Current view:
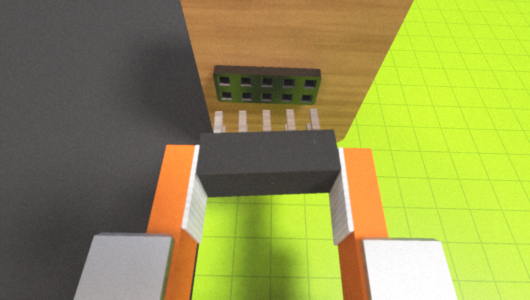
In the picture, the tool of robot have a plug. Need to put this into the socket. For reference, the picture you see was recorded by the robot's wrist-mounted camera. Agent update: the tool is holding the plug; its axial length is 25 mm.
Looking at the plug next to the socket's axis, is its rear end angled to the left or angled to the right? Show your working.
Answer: Leading end at [266, 119]
20 mm back along its center line: [268, 169]
If it were straight, that would be at [265, 170]
The difference has a component of 3.6 px to the right
At about 3.14 px/mm, that's 3.6 / 3.14 = 1.1 mm
Its rear end leans asin(1.1 / 20) = 3° that way, so its leading end points to the left
Final answer: Right
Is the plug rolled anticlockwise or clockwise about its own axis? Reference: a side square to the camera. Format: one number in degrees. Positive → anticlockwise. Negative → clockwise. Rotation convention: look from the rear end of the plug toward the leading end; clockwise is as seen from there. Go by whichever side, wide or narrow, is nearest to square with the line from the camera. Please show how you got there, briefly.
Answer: Across its leading end, its midline runs from [217, 121] to [314, 118]
Square to the camera, that would run from [217, 122] to [314, 117]
So it's rolled about 2° clockwise
Final answer: -2
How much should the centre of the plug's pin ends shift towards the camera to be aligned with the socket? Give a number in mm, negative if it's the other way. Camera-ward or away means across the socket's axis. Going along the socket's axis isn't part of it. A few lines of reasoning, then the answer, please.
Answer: Leading end at [266, 119], socket at [266, 90]
Gap along the axis ≈ 14.8 mm
Pushed straight in, it lands at [267, 88]
Its miss has a component of 2.0 px nearer to the camera
Scale that way ≈ 1.84 px/mm
Offset = 2.0 / 1.84 = 1.1 mm
Final answer: -1.1
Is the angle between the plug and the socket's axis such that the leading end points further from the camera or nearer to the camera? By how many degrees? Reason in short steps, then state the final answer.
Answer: If it were straight, the plug would be seen about 53° from end-on
It's seen about 51° from end-on
Its rear end leans 53 - 51 = 2° nearer to the camera, so its leading end points further from the camera
Final answer: Further, 2°
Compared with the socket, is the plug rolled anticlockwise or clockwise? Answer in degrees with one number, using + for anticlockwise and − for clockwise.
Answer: 1
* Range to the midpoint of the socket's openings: 10.8 cm
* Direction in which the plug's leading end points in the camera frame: [-0.04, -0.86, 0.51]
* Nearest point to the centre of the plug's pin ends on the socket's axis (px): [266, 121]
